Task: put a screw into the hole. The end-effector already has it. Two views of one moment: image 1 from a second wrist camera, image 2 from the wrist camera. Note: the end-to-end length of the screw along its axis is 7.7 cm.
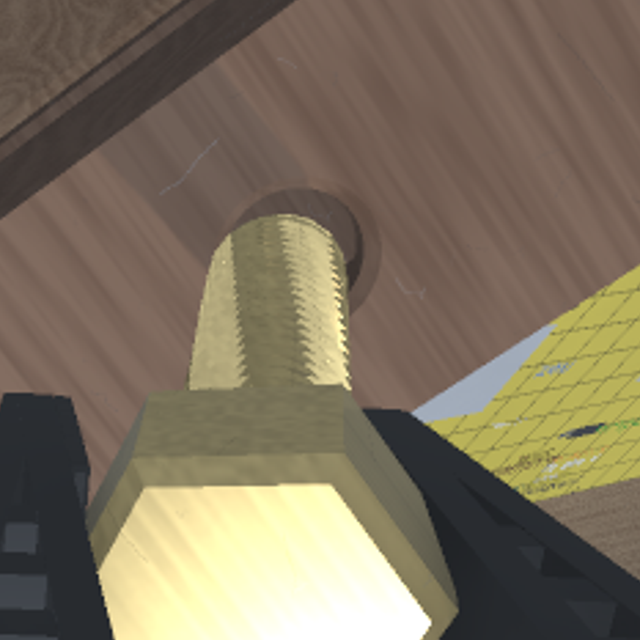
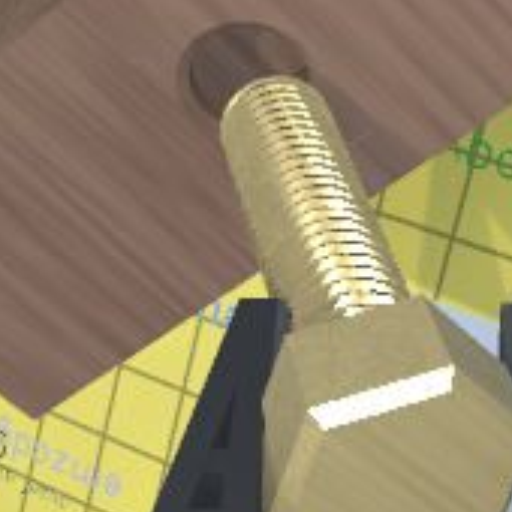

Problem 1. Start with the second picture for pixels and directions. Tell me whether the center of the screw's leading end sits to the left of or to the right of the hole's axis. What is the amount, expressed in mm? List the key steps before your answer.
Tip at (275, 123), hole at (248, 85)
Gap along the axis ≈ 9.4 mm
Pushed straight in, it lands at (279, 87)
Its miss has a component of 31.2 px right
Scale that way ≈ 7.01 px/mm
Offset = 31.2 / 7.01 = 4.5 mm
=> right, 4.5 mm
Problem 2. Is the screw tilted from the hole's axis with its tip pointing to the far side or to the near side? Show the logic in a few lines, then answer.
Tip at (275, 123)
50 mm back along its center line: (350, 331)
If it were straight, that would be at (245, 369)
The difference has a component of 41.1 px to the near side
At about 6.52 px/mm, that's 41.1 / 6.52 = 6.3 mm
Its tail end leans asin(6.3 / 50) = 7° that way, so its tip points to the far side
=> far side
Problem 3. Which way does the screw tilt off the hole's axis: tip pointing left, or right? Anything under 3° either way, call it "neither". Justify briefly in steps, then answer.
Tip at (275, 123)
50 mm back along its center line: (350, 331)
If it were straight, that would be at (245, 369)
The difference has a component of 98.0 px right
At about 8.82 px/mm, that's 98.0 / 8.82 = 11.1 mm
Its tail end leans asin(11.1 / 50) = 13° that way, so its tip points left
=> left
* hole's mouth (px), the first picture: (296, 259)
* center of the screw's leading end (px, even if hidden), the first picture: (277, 276)
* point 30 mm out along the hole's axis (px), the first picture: (365, 329)
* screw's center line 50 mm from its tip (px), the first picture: (260, 458)
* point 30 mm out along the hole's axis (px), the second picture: (229, 211)
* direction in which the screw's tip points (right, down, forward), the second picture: [-0.25, -0.56, 0.79]
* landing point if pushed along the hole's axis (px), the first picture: (260, 257)
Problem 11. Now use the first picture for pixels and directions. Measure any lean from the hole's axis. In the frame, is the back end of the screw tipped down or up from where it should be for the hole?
down
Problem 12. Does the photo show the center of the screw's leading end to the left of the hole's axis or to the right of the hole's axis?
left
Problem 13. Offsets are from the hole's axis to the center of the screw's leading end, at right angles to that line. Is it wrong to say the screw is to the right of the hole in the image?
Yes
